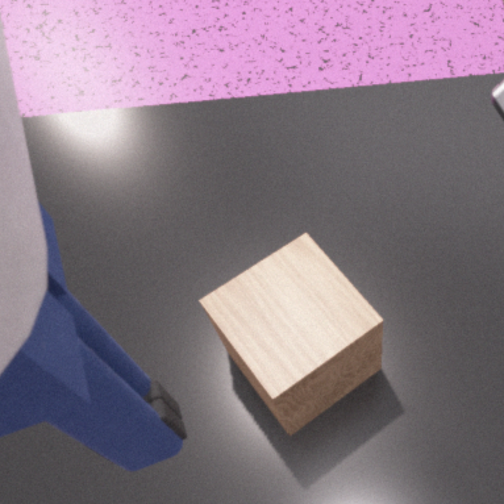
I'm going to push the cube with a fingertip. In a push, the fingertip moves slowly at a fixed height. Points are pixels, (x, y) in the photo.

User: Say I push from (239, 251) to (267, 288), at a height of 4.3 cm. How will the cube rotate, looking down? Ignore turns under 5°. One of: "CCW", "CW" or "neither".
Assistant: neither
